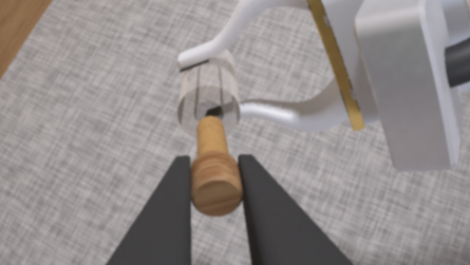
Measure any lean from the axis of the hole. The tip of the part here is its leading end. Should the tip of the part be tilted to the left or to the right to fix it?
The tip should be tilted to the right.
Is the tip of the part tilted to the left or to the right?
The tip is tilted to the left.
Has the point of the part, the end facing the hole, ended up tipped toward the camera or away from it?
Away from it
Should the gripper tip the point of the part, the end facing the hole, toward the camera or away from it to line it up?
Toward the camera
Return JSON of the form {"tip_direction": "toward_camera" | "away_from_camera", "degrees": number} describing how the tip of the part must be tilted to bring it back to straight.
{"tip_direction": "toward_camera", "degrees": 2}
